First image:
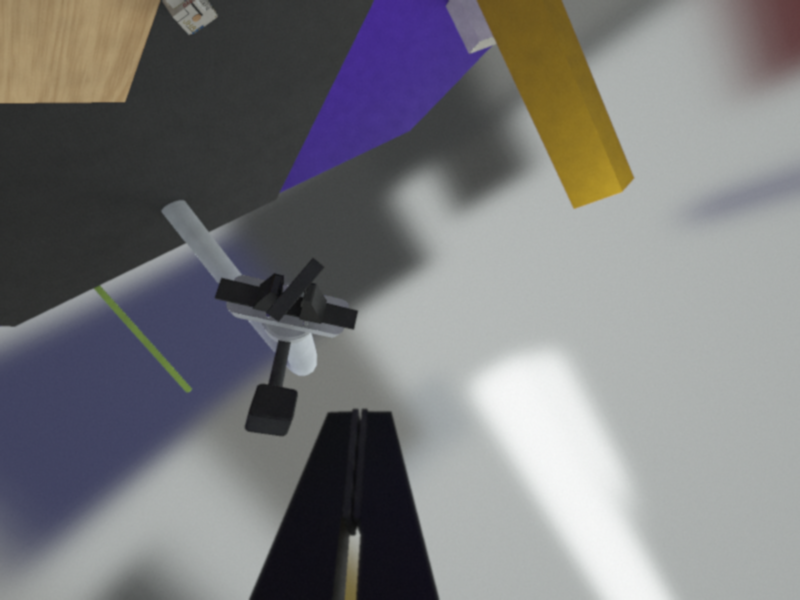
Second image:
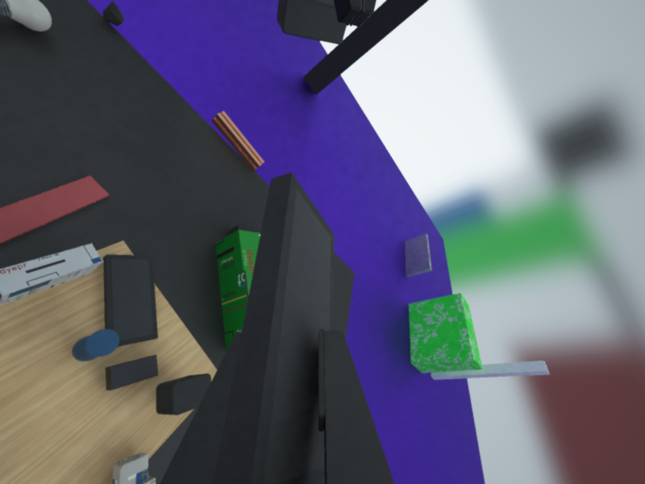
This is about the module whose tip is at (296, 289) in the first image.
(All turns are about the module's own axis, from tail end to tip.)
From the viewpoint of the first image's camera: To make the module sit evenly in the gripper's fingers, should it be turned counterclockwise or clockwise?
Counterclockwise
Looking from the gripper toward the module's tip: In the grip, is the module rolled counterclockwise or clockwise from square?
Counterclockwise
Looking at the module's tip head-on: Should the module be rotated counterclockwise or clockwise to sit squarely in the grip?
Counterclockwise
